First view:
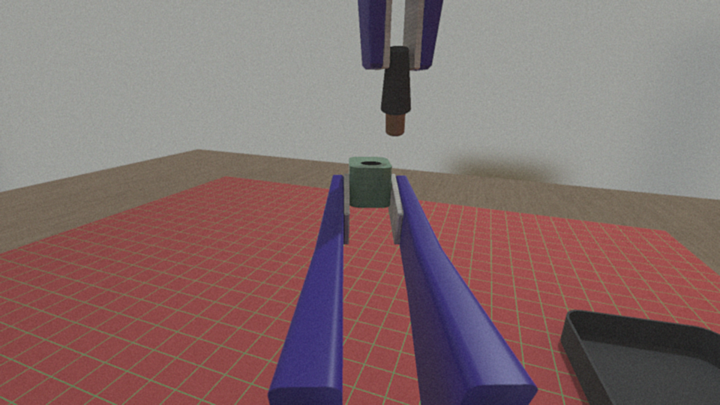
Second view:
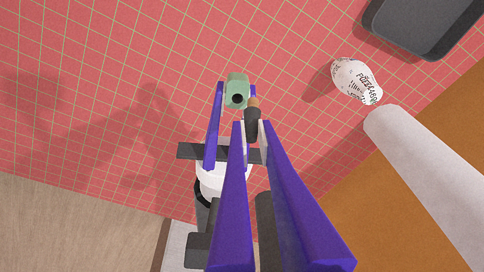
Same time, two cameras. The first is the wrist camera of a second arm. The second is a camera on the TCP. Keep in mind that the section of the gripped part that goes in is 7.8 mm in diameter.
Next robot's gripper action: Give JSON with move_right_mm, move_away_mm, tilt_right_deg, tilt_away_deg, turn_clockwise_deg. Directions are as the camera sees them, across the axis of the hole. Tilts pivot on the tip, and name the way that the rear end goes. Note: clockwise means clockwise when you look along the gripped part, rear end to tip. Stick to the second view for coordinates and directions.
{"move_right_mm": -10.9, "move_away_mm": 2.8, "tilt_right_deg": 10, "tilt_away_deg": -21, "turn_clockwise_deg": 0}
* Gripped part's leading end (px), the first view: (394, 132)
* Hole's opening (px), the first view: (371, 163)
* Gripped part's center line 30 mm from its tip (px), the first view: (397, 56)
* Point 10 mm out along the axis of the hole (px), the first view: (371, 138)
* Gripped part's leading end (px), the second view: (253, 100)
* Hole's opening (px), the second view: (237, 98)
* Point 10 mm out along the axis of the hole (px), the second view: (237, 105)
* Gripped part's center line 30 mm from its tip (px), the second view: (250, 137)
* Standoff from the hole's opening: 11.8 mm
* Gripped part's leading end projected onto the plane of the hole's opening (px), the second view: (251, 93)
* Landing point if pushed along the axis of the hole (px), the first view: (393, 160)

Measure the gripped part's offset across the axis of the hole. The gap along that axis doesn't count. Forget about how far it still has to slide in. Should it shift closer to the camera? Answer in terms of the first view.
Yes

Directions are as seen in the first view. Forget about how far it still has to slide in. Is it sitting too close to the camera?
No

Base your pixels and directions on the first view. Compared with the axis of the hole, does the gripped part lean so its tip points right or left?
Right

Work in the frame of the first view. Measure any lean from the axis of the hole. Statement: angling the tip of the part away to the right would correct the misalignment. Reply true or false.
false
